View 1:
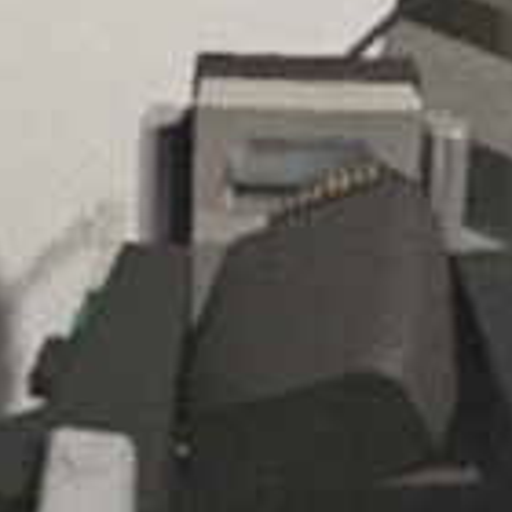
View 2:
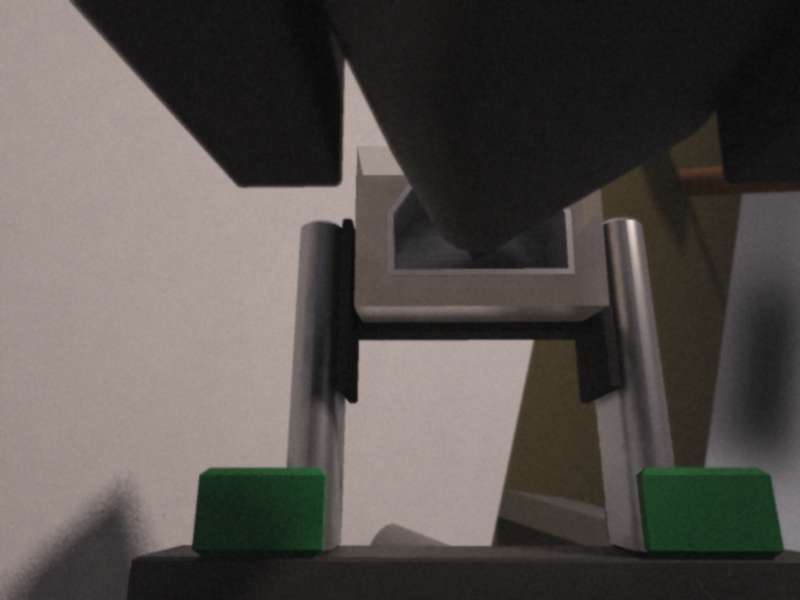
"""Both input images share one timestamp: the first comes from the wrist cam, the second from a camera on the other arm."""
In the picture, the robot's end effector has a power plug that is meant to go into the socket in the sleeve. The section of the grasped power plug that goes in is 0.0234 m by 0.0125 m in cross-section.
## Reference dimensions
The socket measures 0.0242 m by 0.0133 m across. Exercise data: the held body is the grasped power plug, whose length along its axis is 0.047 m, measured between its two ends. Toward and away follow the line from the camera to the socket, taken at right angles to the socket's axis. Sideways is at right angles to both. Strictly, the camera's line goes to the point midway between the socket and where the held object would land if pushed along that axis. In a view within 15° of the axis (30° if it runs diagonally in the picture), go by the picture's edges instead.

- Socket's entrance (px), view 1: [306, 179]
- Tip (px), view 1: [345, 217]
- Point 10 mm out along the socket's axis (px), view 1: [309, 207]
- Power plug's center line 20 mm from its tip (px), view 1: [332, 297]
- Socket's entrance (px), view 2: [478, 223]
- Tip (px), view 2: [535, 163]
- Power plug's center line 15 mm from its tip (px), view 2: [545, 101]
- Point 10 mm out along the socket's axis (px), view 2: [487, 196]
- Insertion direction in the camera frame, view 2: [0.02, 0.20, 0.98]
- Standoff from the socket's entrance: 16.0 mm
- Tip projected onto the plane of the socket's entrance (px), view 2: [512, 213]
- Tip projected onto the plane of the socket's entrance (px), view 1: [337, 171]

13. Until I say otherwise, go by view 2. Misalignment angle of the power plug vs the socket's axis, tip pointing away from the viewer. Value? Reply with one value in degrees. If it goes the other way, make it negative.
7

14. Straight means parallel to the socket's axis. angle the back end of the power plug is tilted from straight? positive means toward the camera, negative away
+7°

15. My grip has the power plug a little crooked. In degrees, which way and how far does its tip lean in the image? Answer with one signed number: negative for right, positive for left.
-6°

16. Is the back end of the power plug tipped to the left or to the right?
left

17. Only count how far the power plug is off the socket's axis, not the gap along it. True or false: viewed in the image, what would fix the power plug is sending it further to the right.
False

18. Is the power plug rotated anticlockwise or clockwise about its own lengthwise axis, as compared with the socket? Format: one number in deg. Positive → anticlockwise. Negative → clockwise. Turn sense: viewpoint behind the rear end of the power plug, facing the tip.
29

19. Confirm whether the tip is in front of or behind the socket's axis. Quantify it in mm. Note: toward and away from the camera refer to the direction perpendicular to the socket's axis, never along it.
Behind, 3.2 mm

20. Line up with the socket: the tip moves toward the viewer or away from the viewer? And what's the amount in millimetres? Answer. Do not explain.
Toward, 3.2 mm

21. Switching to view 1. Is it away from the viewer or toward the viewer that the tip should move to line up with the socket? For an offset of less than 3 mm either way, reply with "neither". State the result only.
neither

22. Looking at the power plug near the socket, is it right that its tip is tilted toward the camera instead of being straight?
Yes
